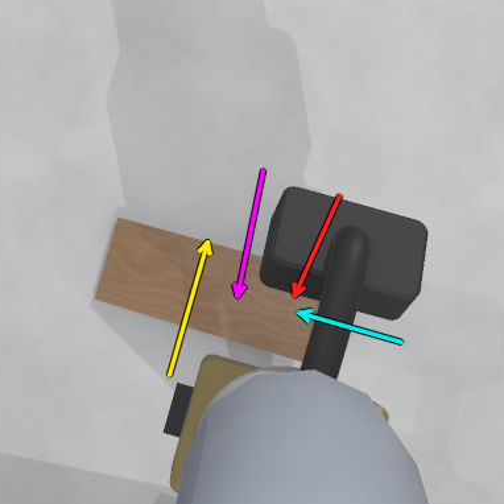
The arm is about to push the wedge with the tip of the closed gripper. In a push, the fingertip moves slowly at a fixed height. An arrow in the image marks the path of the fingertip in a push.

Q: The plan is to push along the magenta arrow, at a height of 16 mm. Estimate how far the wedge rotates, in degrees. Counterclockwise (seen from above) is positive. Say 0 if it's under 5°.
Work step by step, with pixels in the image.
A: The push goes from (263, 170) to (237, 295).
In the image, it goes mostly down.
The center of mass is at (236, 295).
The push's line passes through the center of mass.
Pushing down, through the center of mass, slides it with almost no turn.
Answer: 0
